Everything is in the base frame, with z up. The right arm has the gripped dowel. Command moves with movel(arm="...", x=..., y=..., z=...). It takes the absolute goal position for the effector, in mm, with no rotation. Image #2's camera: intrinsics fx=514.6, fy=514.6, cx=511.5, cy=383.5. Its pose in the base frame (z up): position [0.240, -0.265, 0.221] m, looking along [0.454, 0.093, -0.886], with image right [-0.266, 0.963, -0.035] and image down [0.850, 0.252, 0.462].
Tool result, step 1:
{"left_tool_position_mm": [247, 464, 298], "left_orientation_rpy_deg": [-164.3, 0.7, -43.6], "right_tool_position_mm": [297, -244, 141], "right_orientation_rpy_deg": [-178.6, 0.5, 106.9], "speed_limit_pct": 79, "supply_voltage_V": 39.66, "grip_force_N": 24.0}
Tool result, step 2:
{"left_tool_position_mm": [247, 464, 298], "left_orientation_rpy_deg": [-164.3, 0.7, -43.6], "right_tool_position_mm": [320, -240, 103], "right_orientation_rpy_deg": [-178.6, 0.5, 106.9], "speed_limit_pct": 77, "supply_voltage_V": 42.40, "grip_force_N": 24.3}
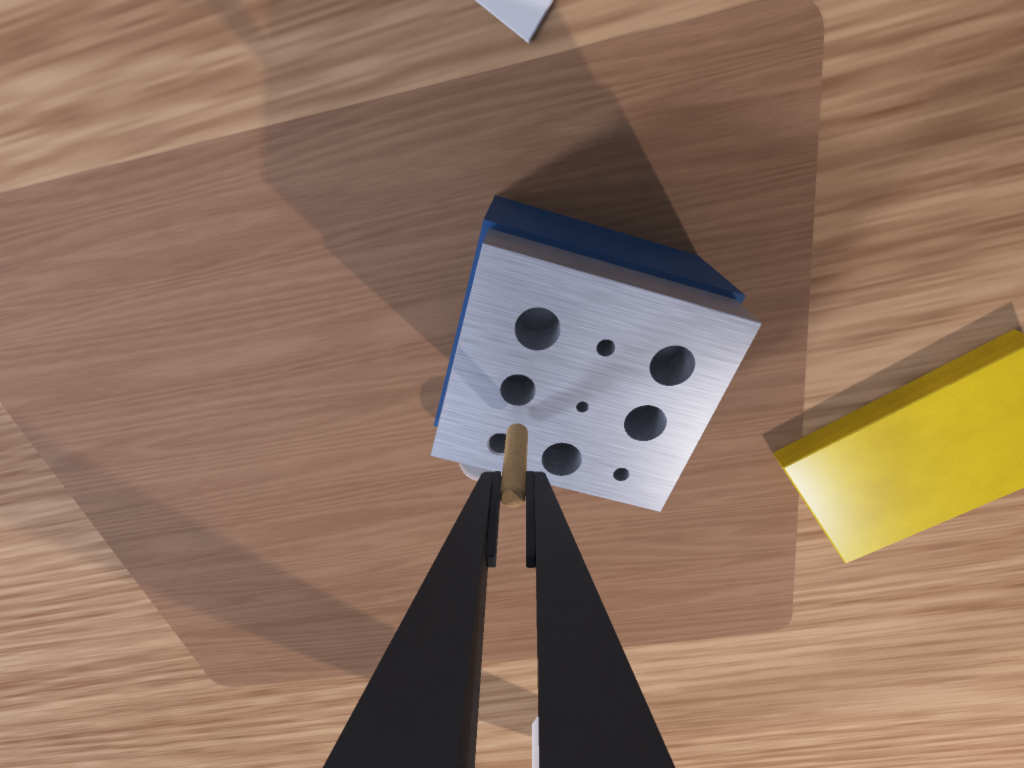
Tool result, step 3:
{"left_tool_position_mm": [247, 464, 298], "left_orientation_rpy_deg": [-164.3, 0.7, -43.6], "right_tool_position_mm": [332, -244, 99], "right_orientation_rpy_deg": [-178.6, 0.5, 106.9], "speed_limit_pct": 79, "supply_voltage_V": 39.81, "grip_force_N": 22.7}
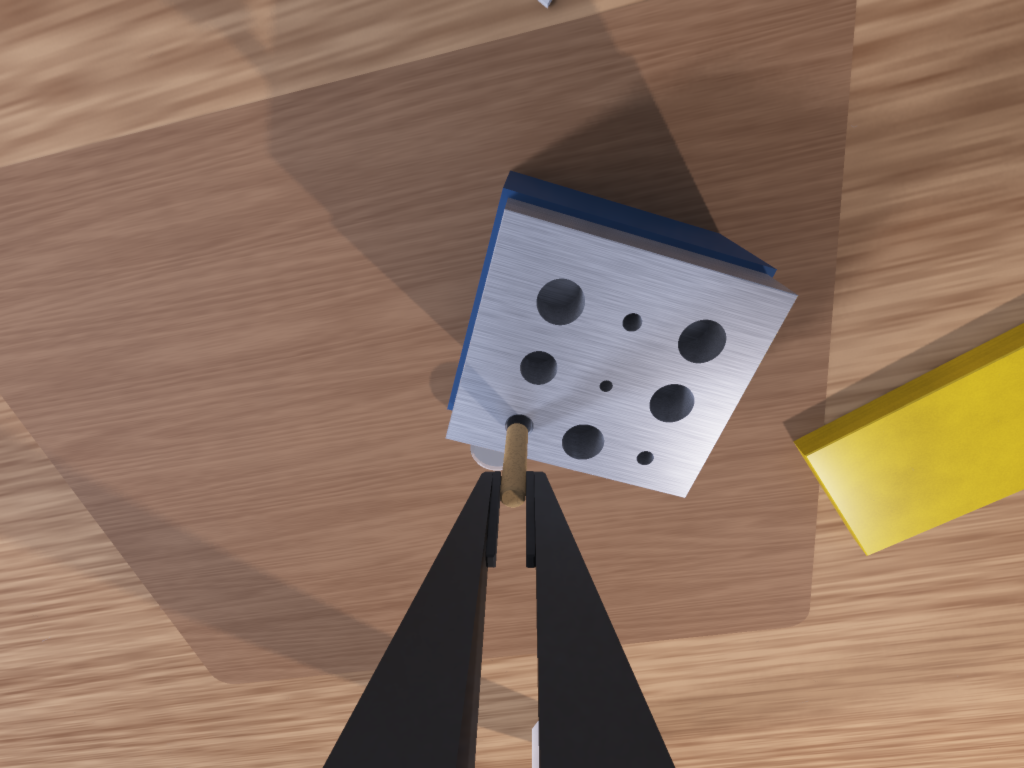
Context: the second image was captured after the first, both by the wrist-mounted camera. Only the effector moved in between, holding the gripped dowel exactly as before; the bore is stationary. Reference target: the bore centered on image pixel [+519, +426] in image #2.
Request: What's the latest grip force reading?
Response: 22.7 N
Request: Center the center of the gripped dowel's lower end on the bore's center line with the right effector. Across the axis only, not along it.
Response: movel(arm="right", x=331, y=-244, z=99)
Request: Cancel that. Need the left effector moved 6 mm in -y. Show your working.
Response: Now at [247, 464, 298]
Move by [0, -6, 0]
x: 247 + 0 = 247
y: 464 - 6 = 458
z: 298 + 0 = 298
Answer: movel(arm="left", x=247, y=458, z=298)
